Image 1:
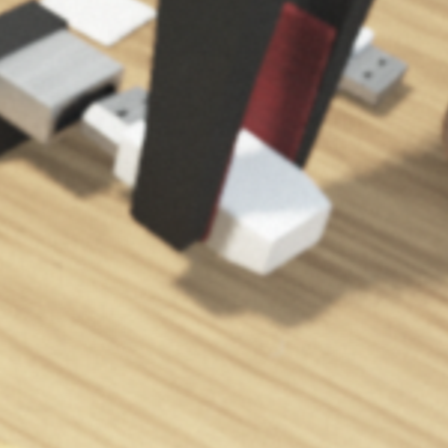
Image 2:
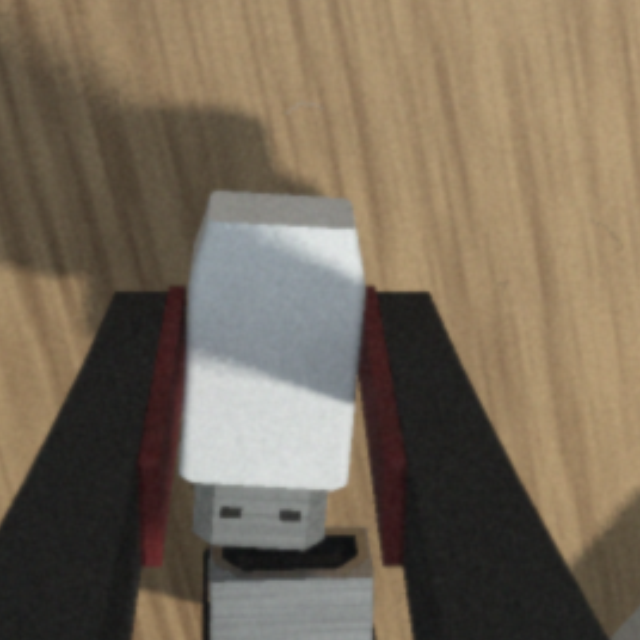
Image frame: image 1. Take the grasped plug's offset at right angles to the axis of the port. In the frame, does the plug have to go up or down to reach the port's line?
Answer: It has to go down in the frame.

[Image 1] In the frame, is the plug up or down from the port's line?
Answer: It's up from the line in the frame.

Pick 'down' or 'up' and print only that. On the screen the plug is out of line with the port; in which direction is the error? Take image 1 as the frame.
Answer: up

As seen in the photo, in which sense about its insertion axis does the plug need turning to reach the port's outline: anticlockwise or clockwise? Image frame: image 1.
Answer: anticlockwise

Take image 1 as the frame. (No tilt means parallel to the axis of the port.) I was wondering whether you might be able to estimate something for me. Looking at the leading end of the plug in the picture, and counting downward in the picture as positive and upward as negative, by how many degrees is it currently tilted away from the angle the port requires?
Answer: -2°

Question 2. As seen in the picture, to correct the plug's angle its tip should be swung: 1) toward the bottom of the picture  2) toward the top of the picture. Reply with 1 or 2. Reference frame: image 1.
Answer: 1

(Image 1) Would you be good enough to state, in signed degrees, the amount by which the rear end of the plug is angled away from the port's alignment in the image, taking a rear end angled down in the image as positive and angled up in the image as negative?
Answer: +2°

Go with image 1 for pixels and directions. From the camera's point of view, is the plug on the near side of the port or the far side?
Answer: The far side.

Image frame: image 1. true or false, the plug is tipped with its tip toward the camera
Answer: false

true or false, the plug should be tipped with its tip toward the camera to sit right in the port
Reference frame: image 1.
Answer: true

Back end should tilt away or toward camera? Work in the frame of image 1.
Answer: away
